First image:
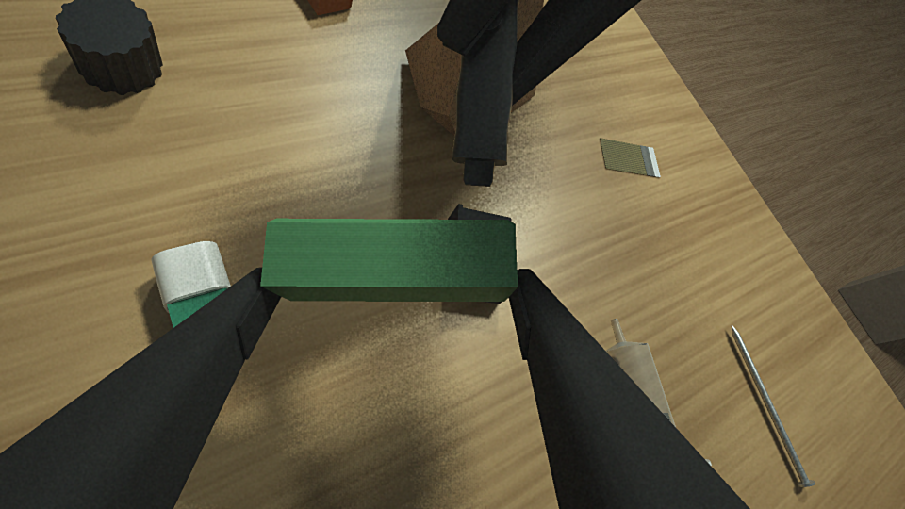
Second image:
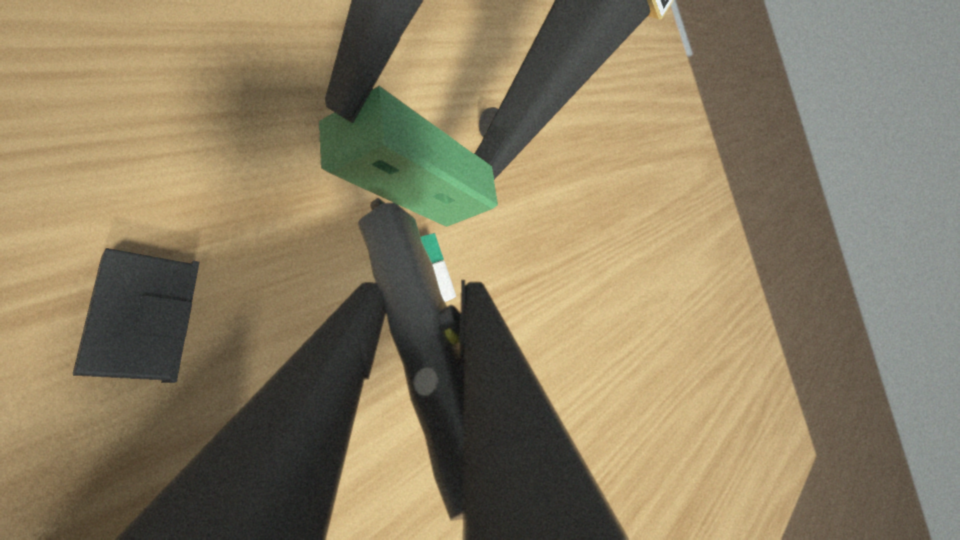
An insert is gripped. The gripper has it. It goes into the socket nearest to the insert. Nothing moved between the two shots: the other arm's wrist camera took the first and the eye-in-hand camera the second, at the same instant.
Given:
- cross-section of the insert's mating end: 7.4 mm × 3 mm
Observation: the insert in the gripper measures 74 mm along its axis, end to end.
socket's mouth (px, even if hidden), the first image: x=470, y=228
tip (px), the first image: x=477, y=185
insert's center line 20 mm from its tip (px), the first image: x=484, y=105
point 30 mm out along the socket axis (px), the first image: x=469, y=118
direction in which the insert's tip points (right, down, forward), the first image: [-0.08, 1.00, 0.05]
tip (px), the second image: x=381, y=205
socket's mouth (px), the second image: x=385, y=167
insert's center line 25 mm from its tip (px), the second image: x=409, y=285
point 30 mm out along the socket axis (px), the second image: x=395, y=275
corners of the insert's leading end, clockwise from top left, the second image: x=369, y=202, x=378, y=197, x=392, y=208, x=384, y=213
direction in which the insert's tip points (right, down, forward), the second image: [-0.34, -0.79, 0.50]
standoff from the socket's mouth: 11.5 mm
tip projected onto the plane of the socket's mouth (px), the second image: x=378, y=165
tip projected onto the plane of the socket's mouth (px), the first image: x=478, y=229
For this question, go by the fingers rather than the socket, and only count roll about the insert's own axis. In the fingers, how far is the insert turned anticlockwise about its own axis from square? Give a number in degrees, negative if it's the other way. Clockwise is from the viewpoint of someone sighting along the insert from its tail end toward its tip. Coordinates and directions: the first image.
28
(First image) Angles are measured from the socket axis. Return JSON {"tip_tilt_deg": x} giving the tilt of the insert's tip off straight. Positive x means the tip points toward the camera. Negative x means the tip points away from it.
{"tip_tilt_deg": -17}
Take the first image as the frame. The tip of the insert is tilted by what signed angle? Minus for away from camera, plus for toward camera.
-17°
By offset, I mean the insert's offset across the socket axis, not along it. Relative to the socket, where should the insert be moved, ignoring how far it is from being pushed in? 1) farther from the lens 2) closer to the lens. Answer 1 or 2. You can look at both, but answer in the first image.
2
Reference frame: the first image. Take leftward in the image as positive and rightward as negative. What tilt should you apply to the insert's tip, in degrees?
-5°
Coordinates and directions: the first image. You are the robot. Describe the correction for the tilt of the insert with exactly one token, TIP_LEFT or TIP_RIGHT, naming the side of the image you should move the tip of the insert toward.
TIP_RIGHT
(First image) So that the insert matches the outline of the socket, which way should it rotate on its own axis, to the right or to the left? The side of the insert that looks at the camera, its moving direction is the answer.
right
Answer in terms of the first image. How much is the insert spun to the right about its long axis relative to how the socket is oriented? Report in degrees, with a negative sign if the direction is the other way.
-8
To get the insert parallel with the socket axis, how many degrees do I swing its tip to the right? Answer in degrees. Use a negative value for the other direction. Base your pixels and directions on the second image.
11
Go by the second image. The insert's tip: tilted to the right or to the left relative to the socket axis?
left
